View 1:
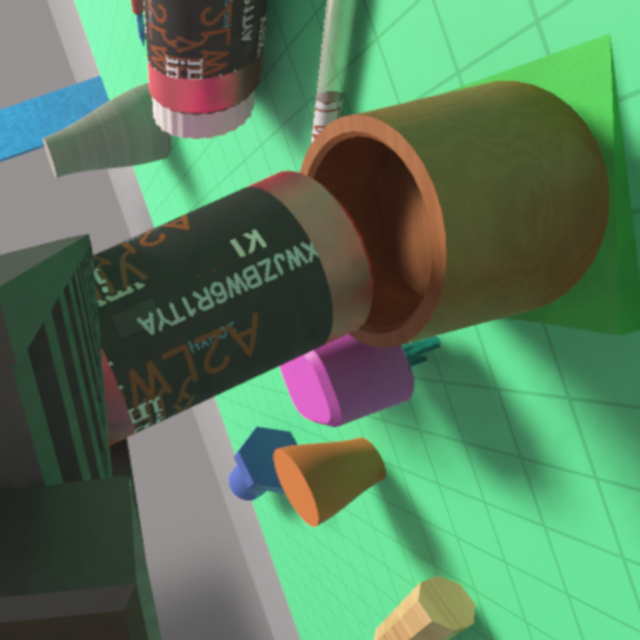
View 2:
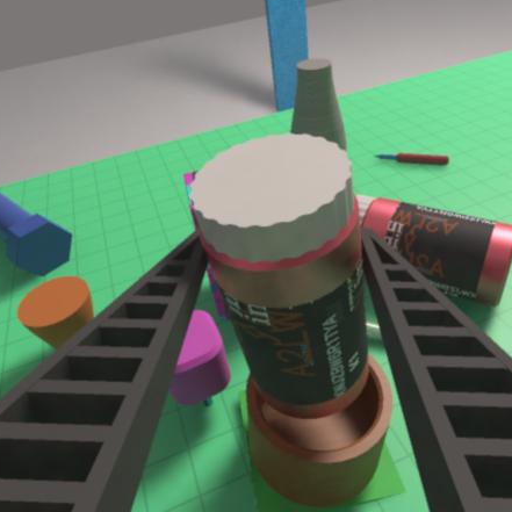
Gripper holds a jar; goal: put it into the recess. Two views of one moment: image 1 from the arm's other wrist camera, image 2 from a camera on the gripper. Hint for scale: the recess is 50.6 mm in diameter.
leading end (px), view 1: [314, 251]
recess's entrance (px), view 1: [355, 236]
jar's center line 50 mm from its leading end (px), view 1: [152, 326]
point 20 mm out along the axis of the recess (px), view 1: [284, 254]
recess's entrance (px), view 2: [318, 389]
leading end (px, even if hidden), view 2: [310, 365]
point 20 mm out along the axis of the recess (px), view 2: [321, 359]
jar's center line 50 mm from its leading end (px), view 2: [292, 285]
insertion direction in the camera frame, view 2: [0.01, 0.80, 0.60]
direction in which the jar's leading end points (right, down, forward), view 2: [0.18, 0.75, 0.64]
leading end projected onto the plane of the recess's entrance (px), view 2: [309, 377]
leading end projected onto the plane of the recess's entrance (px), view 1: [342, 244]

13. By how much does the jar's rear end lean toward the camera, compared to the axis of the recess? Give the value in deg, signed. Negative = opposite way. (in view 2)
5

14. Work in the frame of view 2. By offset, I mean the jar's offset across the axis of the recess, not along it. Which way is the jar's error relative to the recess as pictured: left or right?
Left

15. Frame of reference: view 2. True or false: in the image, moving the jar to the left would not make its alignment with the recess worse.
False

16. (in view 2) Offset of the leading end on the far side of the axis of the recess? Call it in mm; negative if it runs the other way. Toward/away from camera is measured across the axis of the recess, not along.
5.1

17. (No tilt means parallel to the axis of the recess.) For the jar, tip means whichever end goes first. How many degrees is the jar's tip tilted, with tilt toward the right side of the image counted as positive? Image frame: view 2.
9°

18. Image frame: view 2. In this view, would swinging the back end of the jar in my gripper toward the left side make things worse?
Yes
